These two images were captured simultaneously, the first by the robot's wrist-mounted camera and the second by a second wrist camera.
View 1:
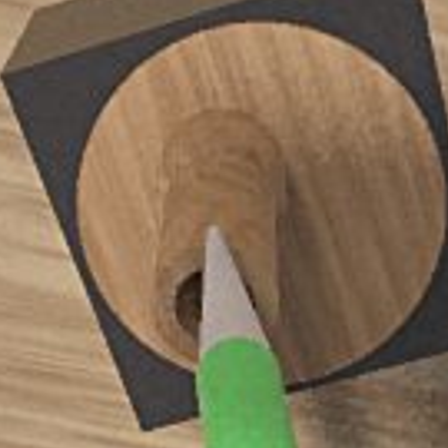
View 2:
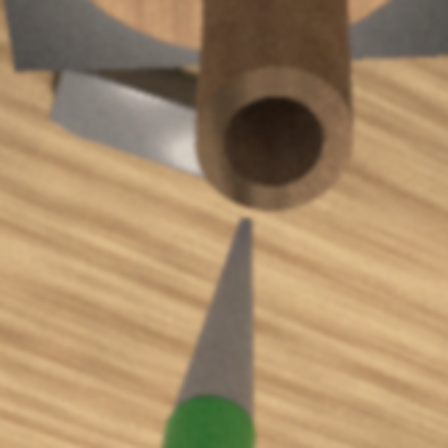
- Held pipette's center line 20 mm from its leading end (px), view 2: (230, 315)
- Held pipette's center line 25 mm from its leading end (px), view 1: (227, 311)
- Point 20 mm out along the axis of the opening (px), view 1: (210, 365)
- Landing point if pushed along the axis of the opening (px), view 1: (213, 231)
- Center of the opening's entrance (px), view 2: (273, 142)
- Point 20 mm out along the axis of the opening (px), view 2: (272, 246)

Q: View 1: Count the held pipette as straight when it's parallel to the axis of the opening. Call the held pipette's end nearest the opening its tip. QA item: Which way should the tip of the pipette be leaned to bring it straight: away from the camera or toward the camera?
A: The tip should be leaned 3° away from the camera.

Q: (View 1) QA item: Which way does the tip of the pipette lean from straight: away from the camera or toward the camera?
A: The tip leans 3° toward the camera.

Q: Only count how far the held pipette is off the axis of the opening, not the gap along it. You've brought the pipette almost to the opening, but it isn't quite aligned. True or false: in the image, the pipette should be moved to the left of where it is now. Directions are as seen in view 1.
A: False

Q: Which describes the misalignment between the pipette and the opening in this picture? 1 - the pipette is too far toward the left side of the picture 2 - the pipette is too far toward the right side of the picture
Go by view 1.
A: 1
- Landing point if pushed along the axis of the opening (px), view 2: (245, 222)
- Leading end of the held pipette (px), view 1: (213, 232)
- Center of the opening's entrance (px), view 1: (214, 306)

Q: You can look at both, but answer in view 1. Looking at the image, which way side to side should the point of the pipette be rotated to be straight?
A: Right

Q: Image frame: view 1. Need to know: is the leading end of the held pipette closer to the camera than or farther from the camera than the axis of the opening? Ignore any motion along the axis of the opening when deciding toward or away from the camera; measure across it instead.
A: Closer
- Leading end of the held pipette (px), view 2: (245, 223)
